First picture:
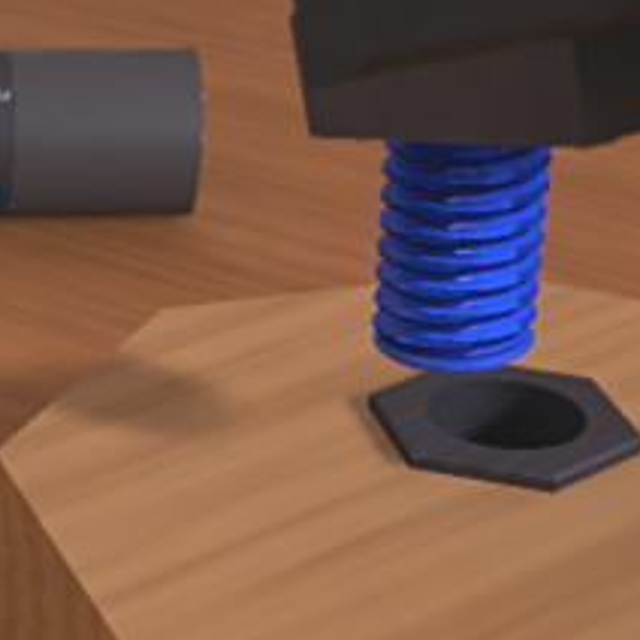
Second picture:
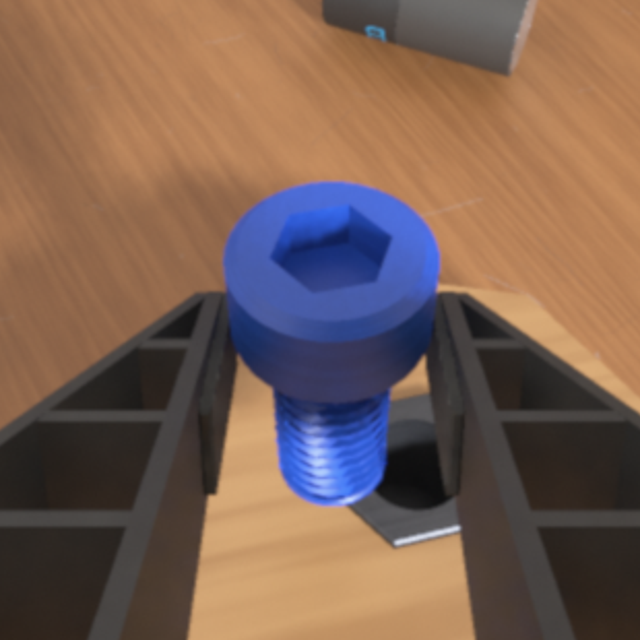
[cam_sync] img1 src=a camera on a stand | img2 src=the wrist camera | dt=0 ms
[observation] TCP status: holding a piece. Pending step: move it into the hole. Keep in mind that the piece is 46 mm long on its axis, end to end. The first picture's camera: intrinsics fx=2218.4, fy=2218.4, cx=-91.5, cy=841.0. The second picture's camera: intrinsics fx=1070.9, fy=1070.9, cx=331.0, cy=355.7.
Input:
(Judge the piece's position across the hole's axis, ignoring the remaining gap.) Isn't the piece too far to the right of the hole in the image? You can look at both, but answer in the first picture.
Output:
No
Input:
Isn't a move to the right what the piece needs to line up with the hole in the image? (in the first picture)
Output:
Yes
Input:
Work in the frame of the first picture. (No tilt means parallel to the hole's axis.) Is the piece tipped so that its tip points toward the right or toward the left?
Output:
Its tip points toward the right.
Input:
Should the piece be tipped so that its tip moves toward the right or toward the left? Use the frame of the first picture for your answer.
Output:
Its tip should move toward the left.
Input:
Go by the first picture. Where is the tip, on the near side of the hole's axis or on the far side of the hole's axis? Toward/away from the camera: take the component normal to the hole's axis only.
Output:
near side
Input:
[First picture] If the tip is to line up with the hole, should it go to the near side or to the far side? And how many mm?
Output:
15 mm to the far side
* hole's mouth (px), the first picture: [505, 413]
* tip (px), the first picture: [451, 342]
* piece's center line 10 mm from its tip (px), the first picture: [459, 244]
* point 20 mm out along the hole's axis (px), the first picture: [536, 233]
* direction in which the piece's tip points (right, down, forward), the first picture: [0.07, 0.81, 0.58]
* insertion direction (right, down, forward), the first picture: [0.01, 0.80, 0.60]
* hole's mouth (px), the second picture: [414, 463]
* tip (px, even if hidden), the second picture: [331, 461]
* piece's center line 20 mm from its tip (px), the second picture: [331, 381]
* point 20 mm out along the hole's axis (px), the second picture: [429, 397]
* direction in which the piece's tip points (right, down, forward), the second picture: [0.00, 0.61, 0.79]
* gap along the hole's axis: 14 mm
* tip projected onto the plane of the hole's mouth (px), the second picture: [327, 505]
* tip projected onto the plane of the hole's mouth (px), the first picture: [432, 469]
